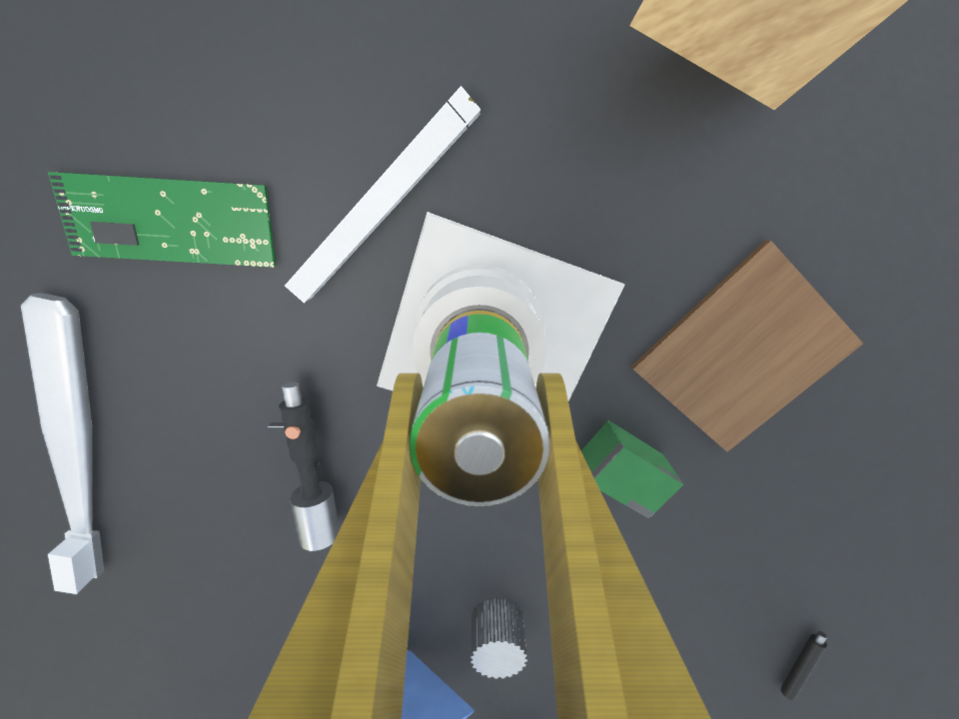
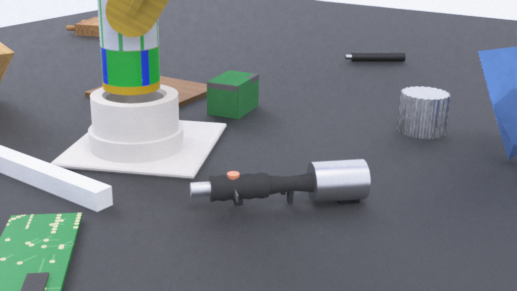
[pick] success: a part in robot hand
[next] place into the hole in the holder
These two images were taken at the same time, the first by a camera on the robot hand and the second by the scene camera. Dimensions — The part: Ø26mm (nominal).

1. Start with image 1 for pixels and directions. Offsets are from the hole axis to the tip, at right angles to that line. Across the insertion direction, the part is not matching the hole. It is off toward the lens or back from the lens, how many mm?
Toward the lens, 1.1 mm.

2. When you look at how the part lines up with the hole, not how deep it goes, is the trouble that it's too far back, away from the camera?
No
